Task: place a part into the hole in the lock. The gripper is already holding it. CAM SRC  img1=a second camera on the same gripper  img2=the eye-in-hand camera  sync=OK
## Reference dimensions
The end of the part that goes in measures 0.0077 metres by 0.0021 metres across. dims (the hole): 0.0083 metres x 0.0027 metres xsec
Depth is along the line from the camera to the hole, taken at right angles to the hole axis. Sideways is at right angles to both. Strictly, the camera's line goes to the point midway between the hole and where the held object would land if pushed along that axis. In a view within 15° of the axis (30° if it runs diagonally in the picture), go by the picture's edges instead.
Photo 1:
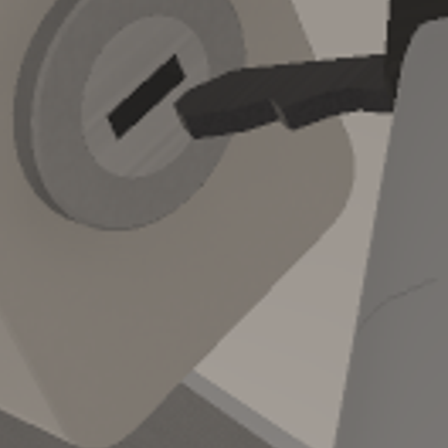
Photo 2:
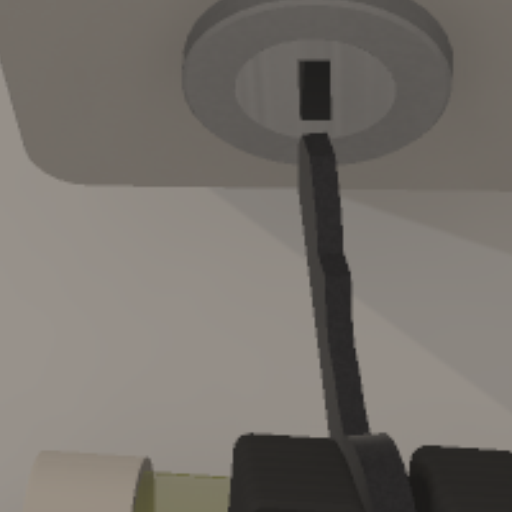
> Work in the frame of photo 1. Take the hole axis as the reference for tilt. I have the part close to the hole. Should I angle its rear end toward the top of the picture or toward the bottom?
Bottom
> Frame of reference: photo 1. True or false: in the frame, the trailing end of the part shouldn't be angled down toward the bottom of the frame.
False
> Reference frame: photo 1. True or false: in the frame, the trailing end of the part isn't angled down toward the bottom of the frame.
True
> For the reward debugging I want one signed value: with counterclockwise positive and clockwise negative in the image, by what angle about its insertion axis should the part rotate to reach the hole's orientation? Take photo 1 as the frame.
8.5°
